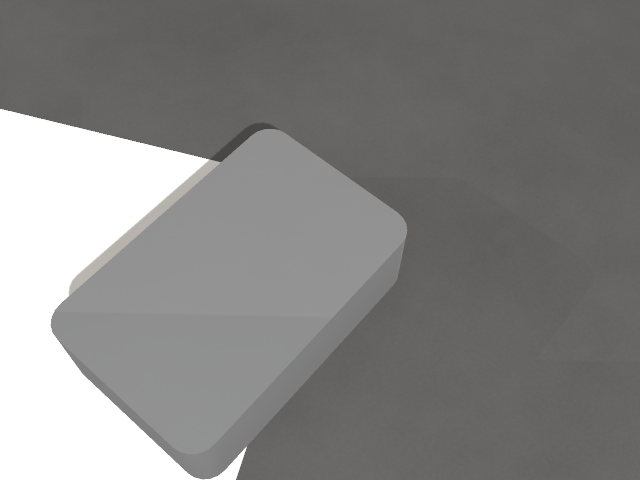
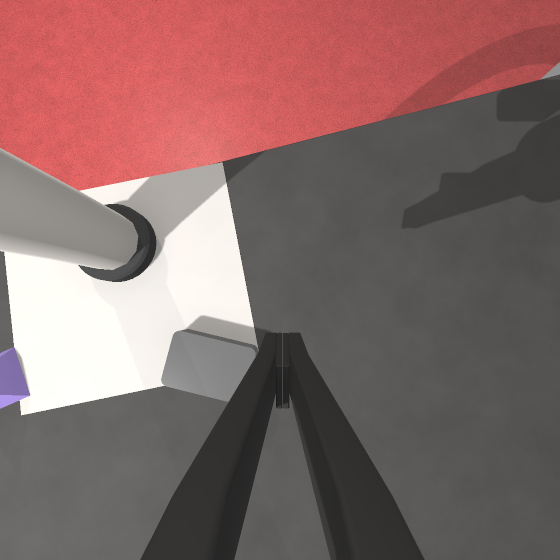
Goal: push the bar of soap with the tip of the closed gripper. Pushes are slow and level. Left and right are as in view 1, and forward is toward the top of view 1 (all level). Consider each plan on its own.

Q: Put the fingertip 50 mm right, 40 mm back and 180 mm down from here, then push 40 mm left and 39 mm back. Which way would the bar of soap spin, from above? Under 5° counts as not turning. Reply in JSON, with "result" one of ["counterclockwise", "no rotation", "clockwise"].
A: {"result": "no rotation"}

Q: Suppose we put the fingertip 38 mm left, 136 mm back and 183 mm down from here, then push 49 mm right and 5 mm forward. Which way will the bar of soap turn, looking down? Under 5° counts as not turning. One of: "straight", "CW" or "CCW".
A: CCW

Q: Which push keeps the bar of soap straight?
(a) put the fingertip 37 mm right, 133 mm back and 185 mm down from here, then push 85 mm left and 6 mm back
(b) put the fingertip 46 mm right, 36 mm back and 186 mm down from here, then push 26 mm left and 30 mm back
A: (b)
